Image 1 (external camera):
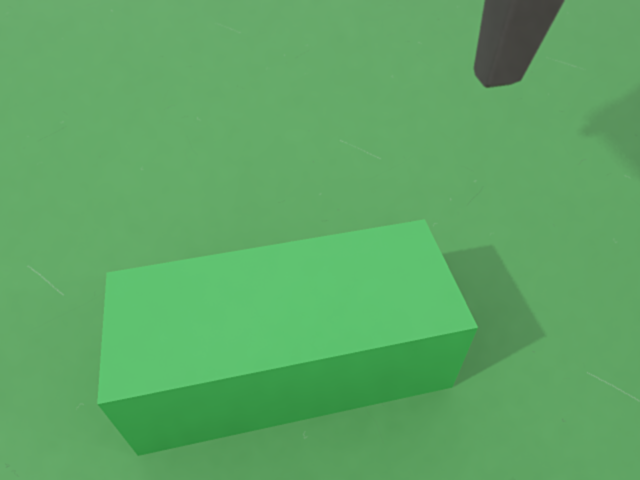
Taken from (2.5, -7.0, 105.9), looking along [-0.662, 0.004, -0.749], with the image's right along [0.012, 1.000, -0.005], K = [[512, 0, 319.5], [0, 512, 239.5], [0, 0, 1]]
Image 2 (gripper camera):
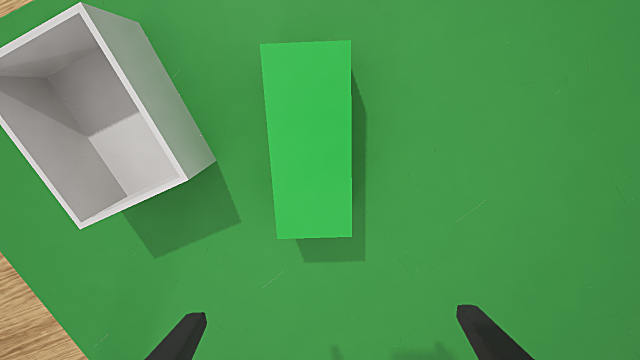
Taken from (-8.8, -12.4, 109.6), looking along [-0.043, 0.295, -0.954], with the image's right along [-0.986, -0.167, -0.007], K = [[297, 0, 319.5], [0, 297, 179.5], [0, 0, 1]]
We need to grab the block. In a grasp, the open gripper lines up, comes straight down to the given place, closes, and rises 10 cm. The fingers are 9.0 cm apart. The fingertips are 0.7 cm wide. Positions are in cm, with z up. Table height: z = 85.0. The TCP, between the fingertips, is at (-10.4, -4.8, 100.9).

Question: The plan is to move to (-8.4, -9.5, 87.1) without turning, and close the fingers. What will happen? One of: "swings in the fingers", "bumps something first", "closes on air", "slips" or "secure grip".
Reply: secure grip

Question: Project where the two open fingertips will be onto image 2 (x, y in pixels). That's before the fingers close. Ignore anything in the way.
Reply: (250, 128) and (370, 123)

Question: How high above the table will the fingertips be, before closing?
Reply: 2.1 cm

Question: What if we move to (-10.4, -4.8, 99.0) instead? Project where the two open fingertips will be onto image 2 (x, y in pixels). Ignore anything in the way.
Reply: (223, 284) and (436, 278)

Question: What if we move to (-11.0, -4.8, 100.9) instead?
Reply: (222, 320) and (472, 313)
